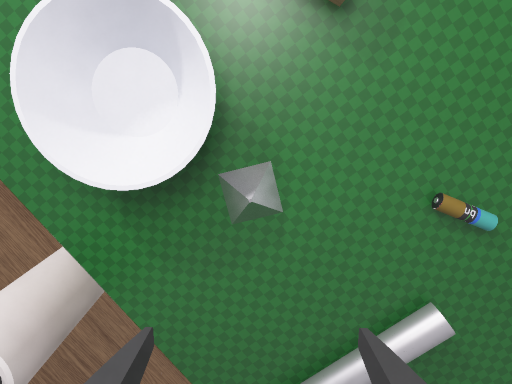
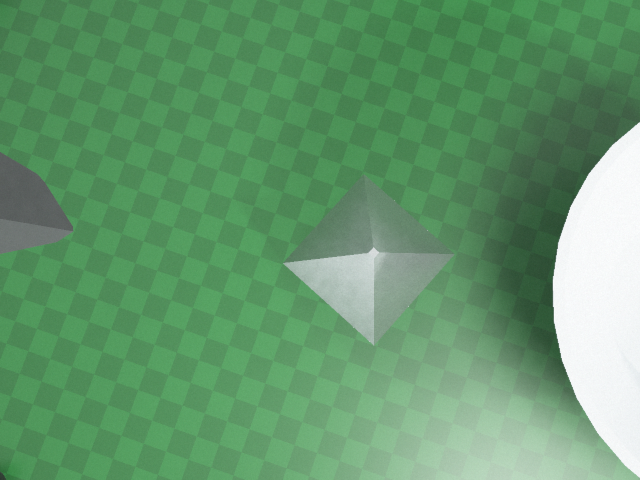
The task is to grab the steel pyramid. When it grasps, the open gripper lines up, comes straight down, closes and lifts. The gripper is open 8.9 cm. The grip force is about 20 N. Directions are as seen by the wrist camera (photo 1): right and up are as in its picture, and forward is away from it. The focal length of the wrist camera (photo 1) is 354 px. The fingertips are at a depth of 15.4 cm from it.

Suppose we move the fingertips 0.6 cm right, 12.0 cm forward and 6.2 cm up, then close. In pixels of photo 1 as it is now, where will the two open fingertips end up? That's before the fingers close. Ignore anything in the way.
(206, 192) and (321, 193)

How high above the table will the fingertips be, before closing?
1.7 cm

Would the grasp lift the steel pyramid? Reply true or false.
false
